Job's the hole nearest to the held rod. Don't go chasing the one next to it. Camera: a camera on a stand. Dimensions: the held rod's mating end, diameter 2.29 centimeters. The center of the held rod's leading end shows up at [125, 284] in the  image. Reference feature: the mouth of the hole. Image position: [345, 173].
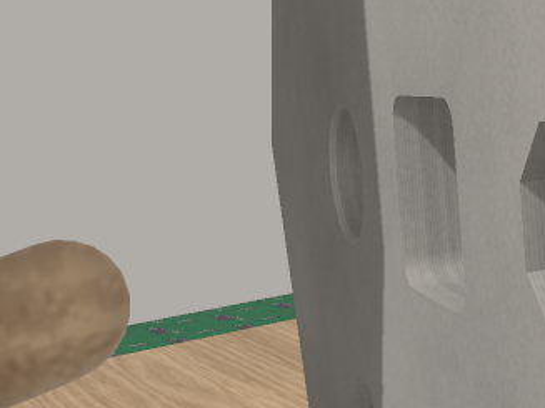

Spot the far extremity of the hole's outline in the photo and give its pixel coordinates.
[331, 176]
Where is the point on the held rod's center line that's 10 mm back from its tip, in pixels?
[64, 308]
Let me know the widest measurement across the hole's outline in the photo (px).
130
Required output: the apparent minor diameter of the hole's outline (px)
29
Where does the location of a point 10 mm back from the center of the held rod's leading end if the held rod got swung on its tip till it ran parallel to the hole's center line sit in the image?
[60, 293]
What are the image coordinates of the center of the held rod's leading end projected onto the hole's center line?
[119, 199]
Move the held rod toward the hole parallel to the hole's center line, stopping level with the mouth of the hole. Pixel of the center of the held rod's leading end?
[351, 251]
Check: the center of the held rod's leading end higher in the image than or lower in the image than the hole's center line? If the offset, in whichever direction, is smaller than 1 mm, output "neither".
lower
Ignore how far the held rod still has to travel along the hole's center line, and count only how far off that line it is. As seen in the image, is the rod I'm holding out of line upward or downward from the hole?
downward
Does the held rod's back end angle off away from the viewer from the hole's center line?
yes
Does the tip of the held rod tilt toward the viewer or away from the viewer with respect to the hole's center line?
toward
